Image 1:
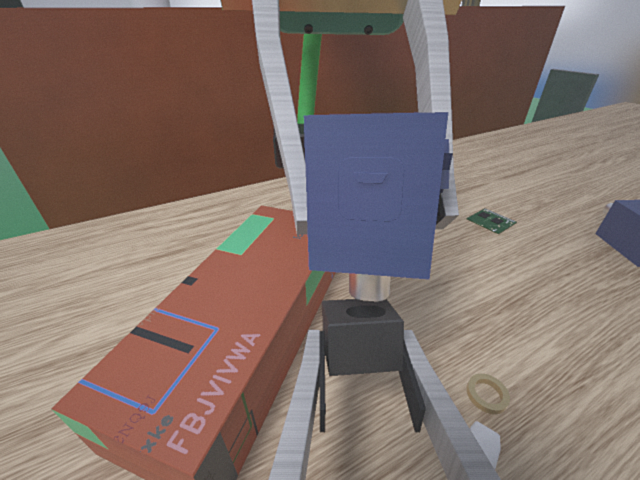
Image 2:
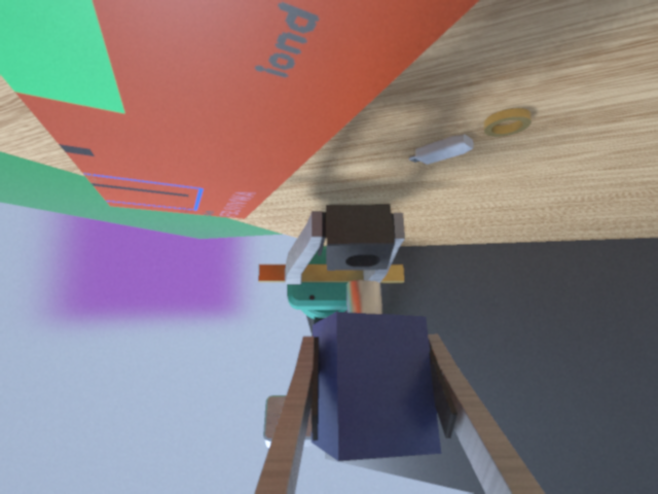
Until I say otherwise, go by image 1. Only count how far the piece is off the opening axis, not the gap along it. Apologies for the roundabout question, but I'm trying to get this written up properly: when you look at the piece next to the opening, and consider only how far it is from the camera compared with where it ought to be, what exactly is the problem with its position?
It's too close to the camera

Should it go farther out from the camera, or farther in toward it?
Farther out from the camera, 4.2 mm.

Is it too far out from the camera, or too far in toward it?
Too far in toward the camera, 4.2 mm.

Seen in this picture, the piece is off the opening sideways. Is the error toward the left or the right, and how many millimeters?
Toward the right, 1.1 mm

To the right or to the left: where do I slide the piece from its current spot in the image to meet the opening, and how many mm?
To the left, 1.1 mm

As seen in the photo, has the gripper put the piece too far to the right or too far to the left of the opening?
It has put it too far to the right.

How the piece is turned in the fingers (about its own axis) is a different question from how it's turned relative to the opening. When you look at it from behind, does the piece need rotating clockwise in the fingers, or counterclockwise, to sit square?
counterclockwise

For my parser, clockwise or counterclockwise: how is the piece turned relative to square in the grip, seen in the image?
clockwise

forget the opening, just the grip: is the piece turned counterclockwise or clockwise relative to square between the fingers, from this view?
clockwise

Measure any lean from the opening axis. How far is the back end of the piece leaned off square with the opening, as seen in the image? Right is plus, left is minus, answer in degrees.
1.7°

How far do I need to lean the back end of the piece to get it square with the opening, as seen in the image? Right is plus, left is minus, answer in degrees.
-1.7°

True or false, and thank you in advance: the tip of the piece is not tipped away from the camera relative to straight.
False

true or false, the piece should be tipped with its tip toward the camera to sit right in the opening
true

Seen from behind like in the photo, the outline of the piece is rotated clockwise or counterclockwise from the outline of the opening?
clockwise
